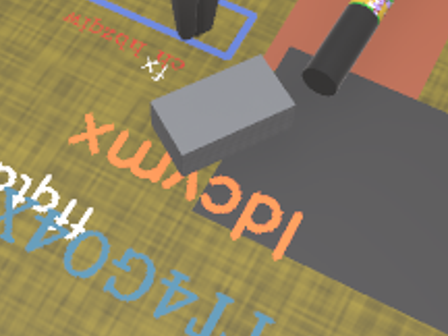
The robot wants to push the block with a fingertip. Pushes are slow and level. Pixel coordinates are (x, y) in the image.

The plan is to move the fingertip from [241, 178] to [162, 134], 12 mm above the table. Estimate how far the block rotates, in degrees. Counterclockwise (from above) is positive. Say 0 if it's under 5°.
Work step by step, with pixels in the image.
In the image, it goes mostly left.
The center of mass is at [222, 115]. Projected to the push's height, it's at [222, 110].
The push's line passes below the center of mass.
Pushing left, below the center of mass, turns it clockwise.
Answer: -31
